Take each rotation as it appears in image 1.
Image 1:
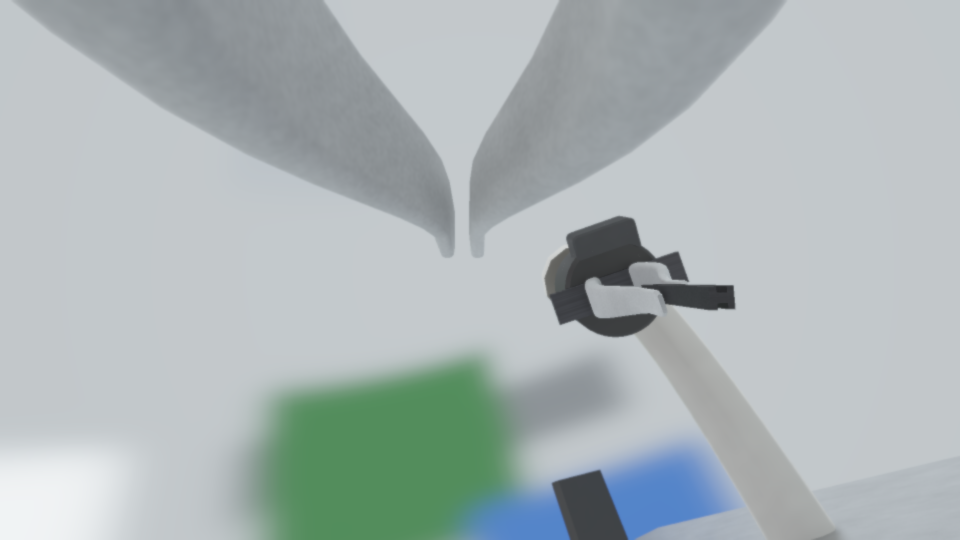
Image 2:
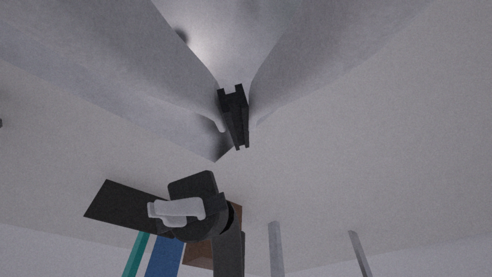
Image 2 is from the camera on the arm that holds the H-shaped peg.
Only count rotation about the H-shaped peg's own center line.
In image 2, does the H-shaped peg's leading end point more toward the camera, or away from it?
Away

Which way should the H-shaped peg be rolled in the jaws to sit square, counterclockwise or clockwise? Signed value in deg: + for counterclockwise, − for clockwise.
16
